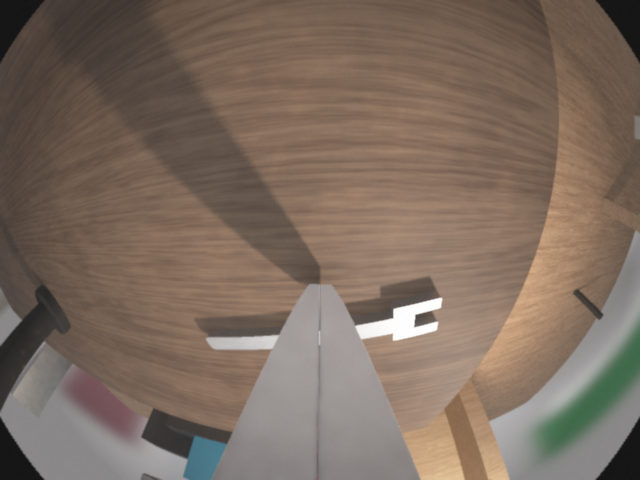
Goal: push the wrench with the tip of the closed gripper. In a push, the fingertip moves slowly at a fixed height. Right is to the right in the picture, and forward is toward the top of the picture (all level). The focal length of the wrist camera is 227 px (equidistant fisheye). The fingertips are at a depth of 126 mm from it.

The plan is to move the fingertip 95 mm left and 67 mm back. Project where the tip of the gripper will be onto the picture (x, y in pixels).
(204, 348)

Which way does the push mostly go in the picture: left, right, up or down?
left

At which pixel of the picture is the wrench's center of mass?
(327, 332)

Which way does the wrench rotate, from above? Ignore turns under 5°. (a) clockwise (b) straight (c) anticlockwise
c

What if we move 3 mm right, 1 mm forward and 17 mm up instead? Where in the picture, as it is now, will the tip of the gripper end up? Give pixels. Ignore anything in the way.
(326, 310)

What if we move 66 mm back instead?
(320, 358)
